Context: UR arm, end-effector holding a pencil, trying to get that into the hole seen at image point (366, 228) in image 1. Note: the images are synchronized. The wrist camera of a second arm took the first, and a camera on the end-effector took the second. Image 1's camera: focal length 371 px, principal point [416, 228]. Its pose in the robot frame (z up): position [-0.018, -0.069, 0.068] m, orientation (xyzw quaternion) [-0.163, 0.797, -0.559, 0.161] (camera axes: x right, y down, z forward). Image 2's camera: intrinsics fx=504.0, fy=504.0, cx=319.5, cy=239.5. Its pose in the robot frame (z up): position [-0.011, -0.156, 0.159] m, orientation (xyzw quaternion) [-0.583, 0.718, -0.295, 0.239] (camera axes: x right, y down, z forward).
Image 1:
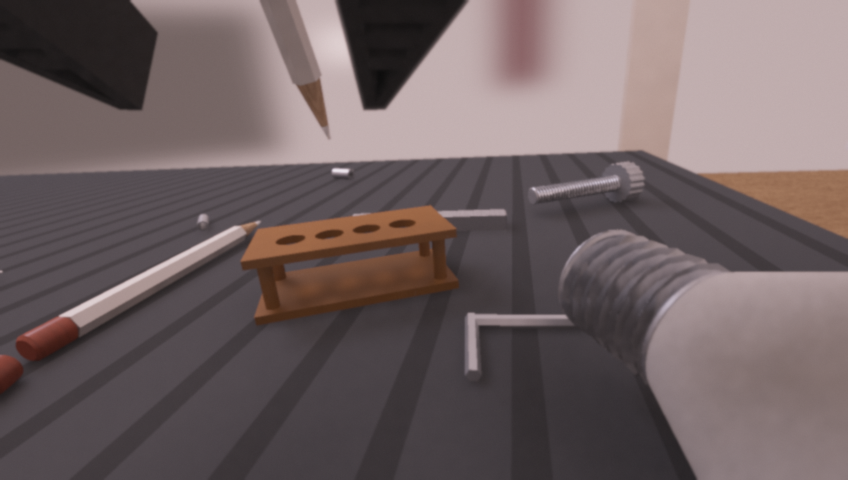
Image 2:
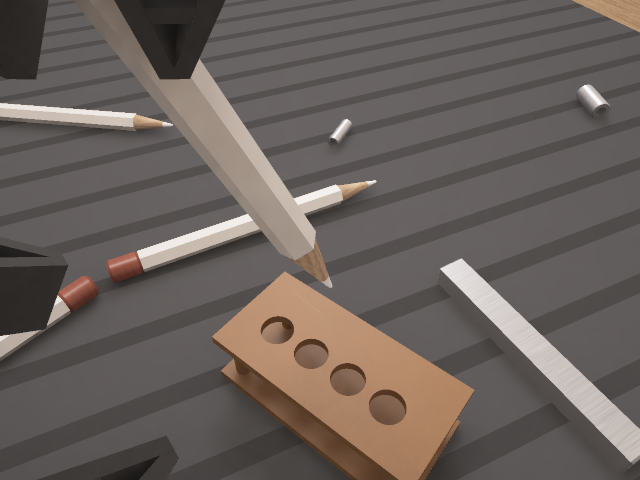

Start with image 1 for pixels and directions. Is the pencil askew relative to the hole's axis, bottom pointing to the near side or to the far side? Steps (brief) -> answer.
If it were straight, the pencil would be seen about 86° from end-on
It's seen about 66° from end-on
Its upper end leans 86 - 66 = 20° to the near side, so its bottom points to the far side
Answer: far side

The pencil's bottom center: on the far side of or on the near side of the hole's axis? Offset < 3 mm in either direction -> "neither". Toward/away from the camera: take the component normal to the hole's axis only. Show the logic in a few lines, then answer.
Image 1: bottom at [329, 138], hole at [366, 228]
Image 2: bottom at [330, 286], hole at [347, 379]
Let g be the gap along the axis, d the offset away from image 1's camera, and s the offset to the right in image 1
s ≈ -8.9 mm
In image 1 it looks 32.9 mm out along the axis: 0.95 g + 0.31 d + 0.01 s = 32.9
In image 2 it looks -6.3 mm across the axis (right is positive): 0.56 d + 0.83 s = -6.3
Solving: g = 34.1 mm, d = 1.9 mm
Answer: neither

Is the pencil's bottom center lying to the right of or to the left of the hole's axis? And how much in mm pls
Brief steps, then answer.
Bottom at [329, 138], hole at [366, 228]
Gap along the axis ≈ 34.2 mm
Pushed straight in, it lands at [342, 230]
Its miss has a component of 23.6 px left
Scale that way ≈ 2.66 px/mm
Offset = 23.6 / 2.66 = 8.9 mm
Answer: left, 8.9 mm

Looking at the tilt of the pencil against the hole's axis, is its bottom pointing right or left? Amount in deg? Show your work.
Bottom at [329, 138]
30 mm back along its center line: [295, 49]
If it were straight, that would be at [315, 44]
The difference has a component of 18.3 px left
At about 3.29 px/mm, that's 18.3 / 3.29 = 5.6 mm
Its upper end leans asin(5.6 / 30) = 11° that way, so its bottom points right
Answer: right, 11°

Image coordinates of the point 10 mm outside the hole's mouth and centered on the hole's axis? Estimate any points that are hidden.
[363, 203]

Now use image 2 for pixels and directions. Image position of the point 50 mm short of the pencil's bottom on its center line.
[233, 156]

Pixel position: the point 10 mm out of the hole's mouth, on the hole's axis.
[349, 361]

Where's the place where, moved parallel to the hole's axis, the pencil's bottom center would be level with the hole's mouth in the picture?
[328, 357]
